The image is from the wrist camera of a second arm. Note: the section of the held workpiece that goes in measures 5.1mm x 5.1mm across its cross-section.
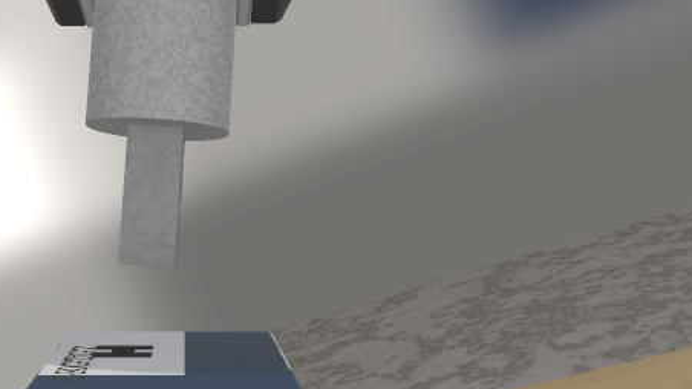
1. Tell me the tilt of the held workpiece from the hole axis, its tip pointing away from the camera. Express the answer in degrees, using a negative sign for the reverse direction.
-5

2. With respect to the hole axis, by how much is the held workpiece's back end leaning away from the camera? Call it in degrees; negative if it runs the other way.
5

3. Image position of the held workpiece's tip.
(148, 265)

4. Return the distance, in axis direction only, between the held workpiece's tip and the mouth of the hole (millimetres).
8.5 mm

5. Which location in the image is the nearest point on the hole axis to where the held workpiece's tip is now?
(123, 262)

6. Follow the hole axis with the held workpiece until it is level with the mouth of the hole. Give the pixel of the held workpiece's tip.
(148, 356)

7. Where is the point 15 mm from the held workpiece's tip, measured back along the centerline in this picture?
(159, 107)

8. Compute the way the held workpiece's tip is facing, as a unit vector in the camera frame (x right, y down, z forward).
[-0.06, 0.99, -0.10]

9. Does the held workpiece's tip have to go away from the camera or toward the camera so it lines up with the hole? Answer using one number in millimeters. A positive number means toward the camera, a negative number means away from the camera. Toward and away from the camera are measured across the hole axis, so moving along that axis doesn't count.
-2.3

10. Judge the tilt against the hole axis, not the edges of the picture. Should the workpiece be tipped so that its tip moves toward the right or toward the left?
Its tip should move toward the right.

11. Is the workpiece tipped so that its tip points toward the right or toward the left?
Its tip points toward the left.

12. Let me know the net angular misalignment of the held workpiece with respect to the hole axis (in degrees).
6°
